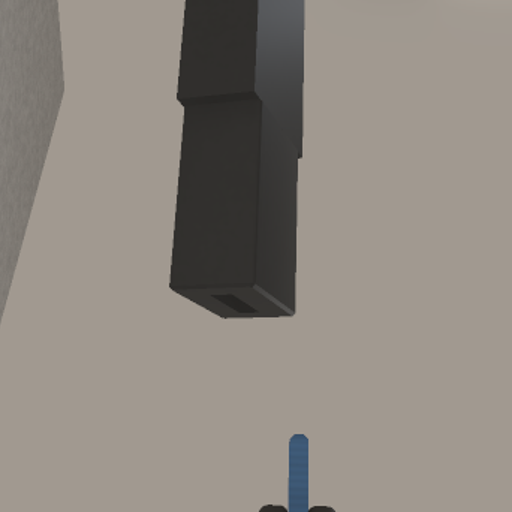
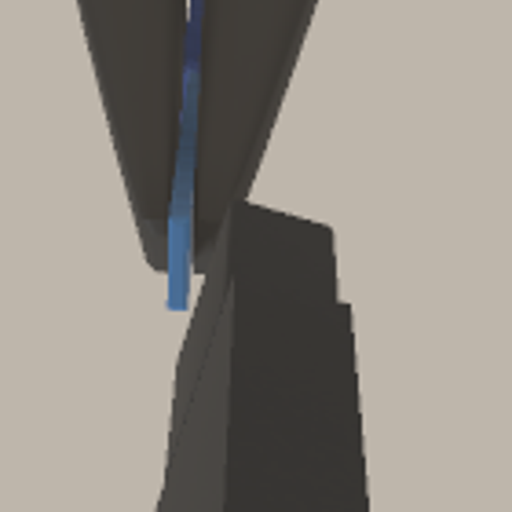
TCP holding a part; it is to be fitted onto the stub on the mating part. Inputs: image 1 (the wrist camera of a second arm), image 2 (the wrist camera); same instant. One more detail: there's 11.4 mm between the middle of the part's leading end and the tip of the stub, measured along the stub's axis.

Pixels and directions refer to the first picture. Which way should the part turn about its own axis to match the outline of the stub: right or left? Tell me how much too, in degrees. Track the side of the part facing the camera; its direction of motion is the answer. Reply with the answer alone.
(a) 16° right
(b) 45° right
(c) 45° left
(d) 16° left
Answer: a

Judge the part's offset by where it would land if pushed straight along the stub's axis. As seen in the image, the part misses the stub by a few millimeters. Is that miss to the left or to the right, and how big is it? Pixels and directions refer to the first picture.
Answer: To the left, 6.3 mm

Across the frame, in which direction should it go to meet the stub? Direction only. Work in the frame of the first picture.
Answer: right

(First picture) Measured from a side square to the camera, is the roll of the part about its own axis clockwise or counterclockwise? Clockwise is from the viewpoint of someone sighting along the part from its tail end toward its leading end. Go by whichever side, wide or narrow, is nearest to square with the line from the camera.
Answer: Clockwise

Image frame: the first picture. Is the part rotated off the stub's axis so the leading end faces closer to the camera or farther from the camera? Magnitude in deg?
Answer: 0°

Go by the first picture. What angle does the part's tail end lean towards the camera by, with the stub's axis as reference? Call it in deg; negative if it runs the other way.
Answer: 0

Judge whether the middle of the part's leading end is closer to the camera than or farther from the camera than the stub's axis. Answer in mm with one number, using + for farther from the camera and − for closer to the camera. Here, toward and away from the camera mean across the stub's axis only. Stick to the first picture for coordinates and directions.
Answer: -2.3

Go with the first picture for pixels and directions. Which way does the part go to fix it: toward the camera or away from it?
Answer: Away from the camera, 2.3 mm.
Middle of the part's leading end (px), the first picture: [236, 304]
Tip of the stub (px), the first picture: [298, 436]
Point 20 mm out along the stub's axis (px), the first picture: [301, 226]
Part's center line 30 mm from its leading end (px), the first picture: [249, 32]
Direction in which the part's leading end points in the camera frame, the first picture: [-0.02, 0.89, -0.45]
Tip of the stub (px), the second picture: [178, 266]
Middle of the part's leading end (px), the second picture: [254, 297]
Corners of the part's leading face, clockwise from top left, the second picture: [231, 195], [335, 226], [277, 396], [174, 367]
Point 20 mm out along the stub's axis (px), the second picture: [165, 375]
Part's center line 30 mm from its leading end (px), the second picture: [249, 497]
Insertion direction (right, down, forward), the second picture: [-0.01, -0.26, 0.96]
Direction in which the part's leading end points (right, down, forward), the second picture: [-0.01, -0.26, 0.96]
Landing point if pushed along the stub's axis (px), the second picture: [255, 240]
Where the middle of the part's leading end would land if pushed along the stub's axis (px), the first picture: [229, 433]
